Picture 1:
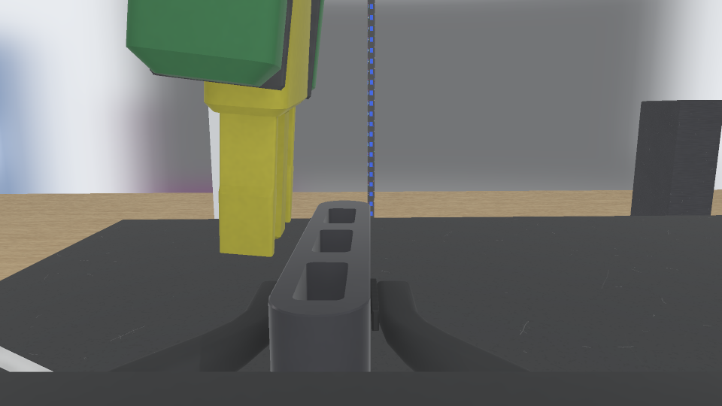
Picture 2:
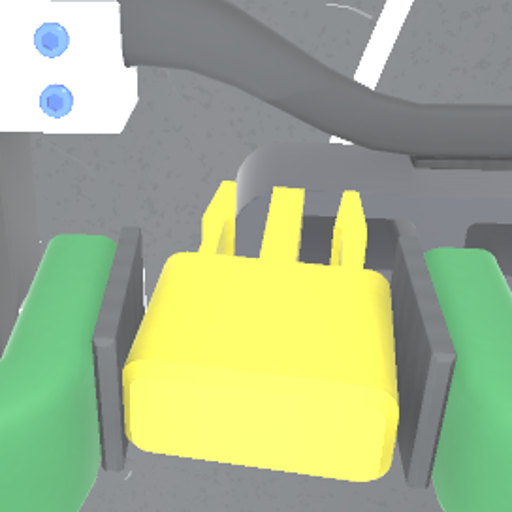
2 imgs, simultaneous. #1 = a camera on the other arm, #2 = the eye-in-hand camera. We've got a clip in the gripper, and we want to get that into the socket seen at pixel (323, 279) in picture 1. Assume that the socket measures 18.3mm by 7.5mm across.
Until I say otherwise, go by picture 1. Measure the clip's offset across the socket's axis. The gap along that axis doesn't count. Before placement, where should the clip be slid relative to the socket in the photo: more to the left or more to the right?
It should be slid more to the right.

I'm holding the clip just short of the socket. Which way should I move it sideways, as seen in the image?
Right.

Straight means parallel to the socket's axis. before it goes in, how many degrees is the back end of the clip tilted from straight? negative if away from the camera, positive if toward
+6°

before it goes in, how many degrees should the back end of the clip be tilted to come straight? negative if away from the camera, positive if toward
-6°

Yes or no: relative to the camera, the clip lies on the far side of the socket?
No

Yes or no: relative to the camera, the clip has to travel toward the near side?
No

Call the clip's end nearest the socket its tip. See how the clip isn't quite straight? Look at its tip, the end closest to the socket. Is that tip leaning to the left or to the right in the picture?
Left
